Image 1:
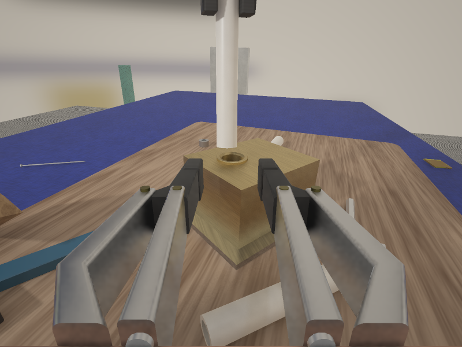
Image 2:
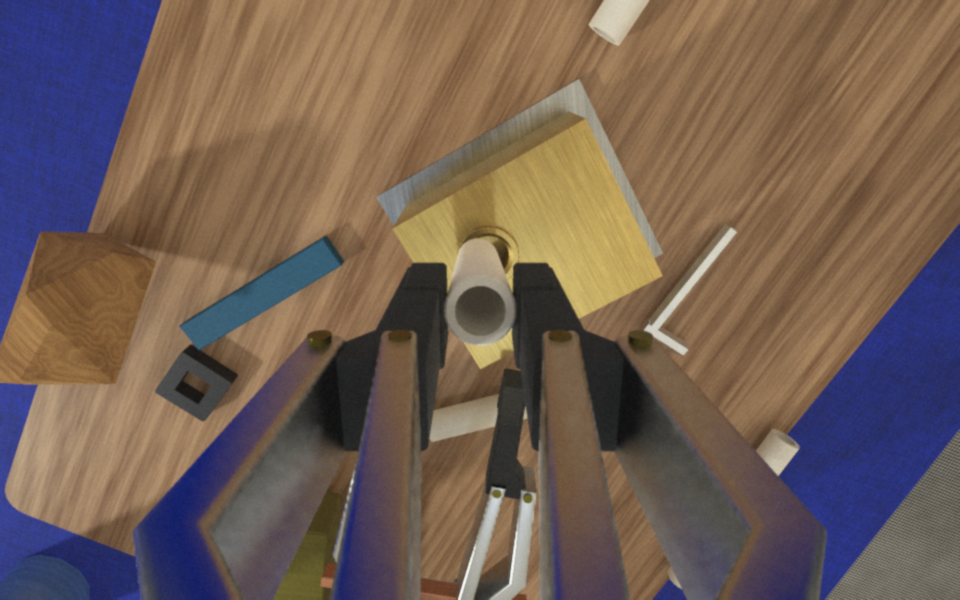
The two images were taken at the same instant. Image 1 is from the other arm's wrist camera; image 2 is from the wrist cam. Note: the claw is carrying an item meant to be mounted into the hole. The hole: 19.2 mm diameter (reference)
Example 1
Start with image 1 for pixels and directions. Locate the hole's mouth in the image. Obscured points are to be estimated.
[232, 156]
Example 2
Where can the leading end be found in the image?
[226, 146]
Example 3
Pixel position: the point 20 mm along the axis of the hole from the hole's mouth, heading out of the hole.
[232, 134]
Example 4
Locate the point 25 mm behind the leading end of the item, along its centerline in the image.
[226, 117]
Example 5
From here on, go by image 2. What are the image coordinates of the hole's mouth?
[488, 257]
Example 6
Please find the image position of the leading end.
[477, 258]
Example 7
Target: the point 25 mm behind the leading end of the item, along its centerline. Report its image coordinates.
[478, 265]
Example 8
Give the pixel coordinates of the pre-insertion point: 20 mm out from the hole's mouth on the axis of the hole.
[489, 270]
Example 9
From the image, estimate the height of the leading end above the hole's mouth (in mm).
8.7
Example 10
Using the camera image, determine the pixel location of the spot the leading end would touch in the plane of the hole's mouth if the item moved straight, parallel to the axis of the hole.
[477, 253]
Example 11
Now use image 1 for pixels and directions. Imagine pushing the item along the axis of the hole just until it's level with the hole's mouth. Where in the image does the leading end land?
[226, 155]
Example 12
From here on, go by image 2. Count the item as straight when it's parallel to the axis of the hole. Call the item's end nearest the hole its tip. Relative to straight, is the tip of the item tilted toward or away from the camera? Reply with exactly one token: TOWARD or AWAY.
AWAY
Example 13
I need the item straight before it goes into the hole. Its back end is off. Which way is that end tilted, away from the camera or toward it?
Toward the camera.
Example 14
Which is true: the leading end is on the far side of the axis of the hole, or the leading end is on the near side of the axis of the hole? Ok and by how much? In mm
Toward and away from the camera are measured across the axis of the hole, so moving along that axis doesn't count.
2.1 mm to the near side
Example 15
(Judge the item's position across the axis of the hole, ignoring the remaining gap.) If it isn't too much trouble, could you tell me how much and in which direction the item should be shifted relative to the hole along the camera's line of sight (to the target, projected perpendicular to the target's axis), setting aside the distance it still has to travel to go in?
2.1 mm away from the camera
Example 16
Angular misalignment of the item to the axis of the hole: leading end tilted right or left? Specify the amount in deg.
1° left
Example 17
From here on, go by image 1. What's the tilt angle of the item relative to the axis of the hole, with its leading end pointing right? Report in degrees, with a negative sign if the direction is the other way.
1
